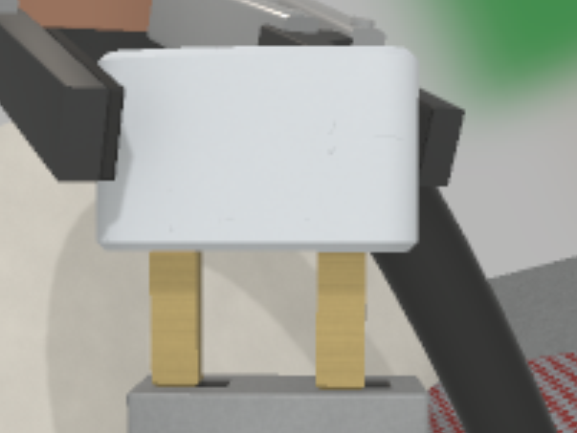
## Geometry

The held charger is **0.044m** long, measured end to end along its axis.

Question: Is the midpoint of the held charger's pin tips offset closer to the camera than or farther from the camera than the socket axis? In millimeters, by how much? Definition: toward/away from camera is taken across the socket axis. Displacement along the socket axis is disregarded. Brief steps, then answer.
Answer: Leading end at (258, 386), socket at (279, 384)
Gap along the axis ≈ 0.2 mm
Pushed straight in, it lands at (258, 387)
Its miss has a component of 3.3 px closer to the camera
Scale that way ≈ 1.35 px/mm
Offset = 3.3 / 1.35 = 2.4 mm
Answer: Closer, 2.4 mm

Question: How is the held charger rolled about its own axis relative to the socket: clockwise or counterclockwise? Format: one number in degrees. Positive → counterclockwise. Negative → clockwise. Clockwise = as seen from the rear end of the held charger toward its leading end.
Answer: -3

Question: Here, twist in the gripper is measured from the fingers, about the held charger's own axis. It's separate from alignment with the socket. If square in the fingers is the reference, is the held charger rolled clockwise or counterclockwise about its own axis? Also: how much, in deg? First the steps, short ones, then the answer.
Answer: Across its leading end, its midline runs from (155, 384) to (364, 387)
Square in the fingers, that would run from (158, 395) to (350, 377)
So it's rolled about 31° clockwise
Answer: Clockwise, 31°

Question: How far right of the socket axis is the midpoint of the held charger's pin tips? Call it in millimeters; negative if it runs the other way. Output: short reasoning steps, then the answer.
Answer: Leading end at (258, 386), socket at (279, 384)
Gap along the axis ≈ 0.2 mm
Pushed straight in, it lands at (258, 387)
Its miss has a component of 20.8 px left
Scale that way ≈ 7.41 px/mm
Offset = 20.8 / 7.41 = 2.8 mm
Answer: -2.8

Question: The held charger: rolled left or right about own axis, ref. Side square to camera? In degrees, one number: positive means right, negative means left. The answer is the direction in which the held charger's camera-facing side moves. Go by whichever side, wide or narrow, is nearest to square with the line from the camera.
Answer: -7

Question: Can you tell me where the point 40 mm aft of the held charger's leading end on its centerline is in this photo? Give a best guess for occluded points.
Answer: (259, 84)

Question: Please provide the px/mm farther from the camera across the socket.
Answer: 1.3

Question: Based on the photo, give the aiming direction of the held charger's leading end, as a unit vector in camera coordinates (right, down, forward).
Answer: [-0.01, 0.99, 0.14]

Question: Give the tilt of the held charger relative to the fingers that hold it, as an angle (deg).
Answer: 69°

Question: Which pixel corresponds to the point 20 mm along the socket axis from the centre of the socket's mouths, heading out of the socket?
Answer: (279, 236)

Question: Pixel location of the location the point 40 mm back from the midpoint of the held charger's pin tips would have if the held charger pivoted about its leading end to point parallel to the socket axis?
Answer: (258, 84)

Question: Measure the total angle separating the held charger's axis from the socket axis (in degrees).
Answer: 0°
